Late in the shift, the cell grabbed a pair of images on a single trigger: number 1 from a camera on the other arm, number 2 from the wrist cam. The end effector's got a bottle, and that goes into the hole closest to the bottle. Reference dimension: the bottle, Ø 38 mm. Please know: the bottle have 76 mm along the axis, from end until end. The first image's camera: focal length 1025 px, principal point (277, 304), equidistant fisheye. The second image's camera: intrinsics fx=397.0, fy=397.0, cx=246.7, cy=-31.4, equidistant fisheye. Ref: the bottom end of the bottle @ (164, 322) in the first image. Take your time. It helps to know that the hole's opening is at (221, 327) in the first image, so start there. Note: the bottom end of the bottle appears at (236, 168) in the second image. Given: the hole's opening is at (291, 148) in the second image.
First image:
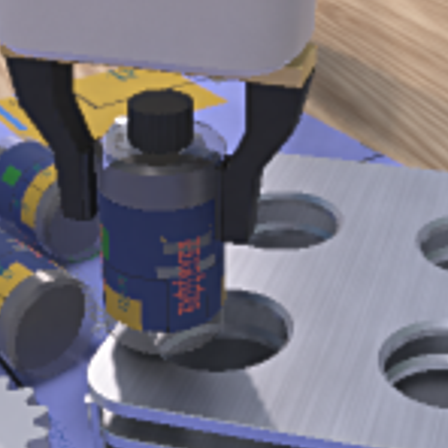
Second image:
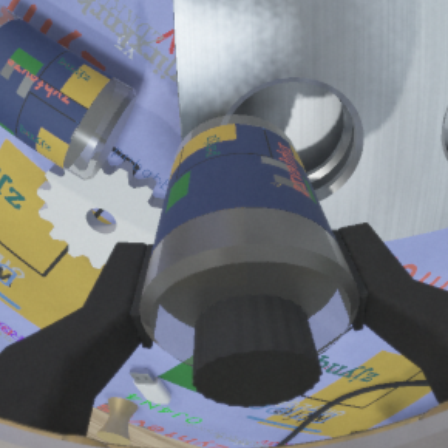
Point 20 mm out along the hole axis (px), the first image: (218, 274)
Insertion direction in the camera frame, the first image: [0.01, 0.84, 0.55]
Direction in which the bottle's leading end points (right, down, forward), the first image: [-0.04, 0.83, 0.56]
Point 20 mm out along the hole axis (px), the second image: (300, 179)
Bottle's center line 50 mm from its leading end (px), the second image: (246, 279)
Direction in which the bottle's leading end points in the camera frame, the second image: [-0.06, 0.02, 1.00]
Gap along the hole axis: 3 mm
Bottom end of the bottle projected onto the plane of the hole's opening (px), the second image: (236, 165)
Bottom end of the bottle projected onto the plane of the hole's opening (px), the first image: (165, 329)
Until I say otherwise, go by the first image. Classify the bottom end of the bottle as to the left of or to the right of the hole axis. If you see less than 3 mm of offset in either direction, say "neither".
Left
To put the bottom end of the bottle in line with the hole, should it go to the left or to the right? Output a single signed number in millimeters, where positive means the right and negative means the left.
18
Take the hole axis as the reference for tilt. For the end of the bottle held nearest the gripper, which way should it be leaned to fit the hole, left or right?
left
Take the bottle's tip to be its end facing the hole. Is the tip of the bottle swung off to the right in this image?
No.
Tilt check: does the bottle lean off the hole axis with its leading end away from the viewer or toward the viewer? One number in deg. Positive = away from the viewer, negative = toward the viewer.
1
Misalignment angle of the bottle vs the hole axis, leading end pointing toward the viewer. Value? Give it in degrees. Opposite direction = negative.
-1
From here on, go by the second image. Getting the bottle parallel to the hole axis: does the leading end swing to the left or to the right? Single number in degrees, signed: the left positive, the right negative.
-3
